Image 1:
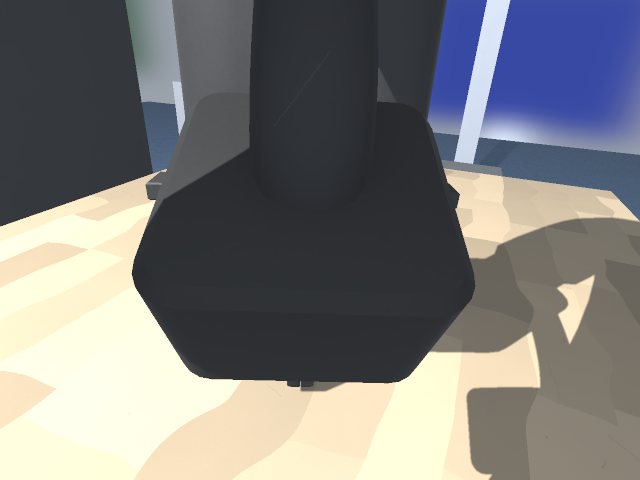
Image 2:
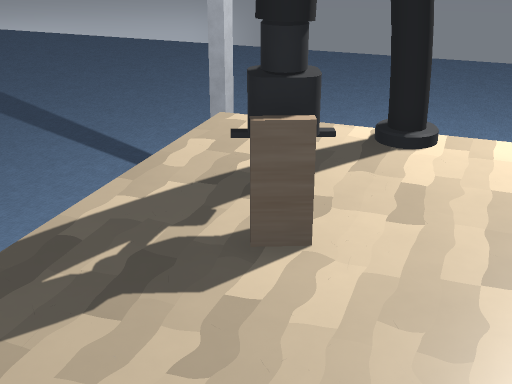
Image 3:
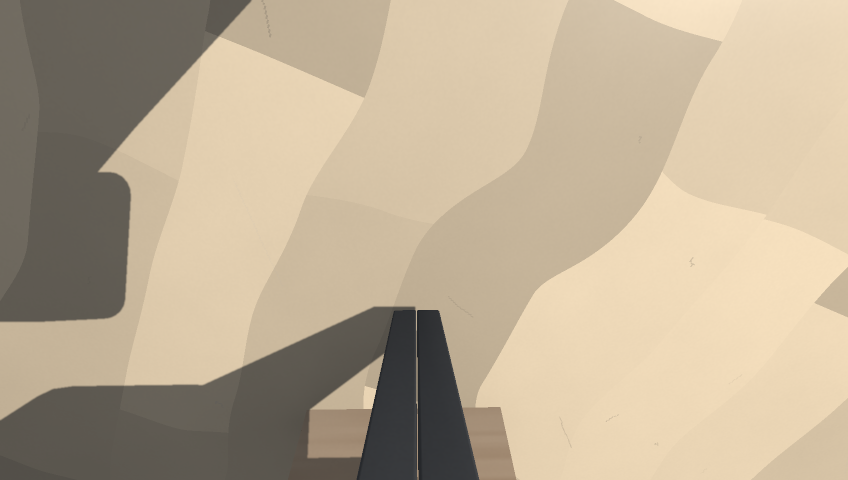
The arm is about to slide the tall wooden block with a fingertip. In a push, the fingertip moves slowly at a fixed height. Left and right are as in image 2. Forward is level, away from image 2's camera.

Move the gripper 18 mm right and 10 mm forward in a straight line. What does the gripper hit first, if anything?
Nothing

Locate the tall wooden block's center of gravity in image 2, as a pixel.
(281, 182)
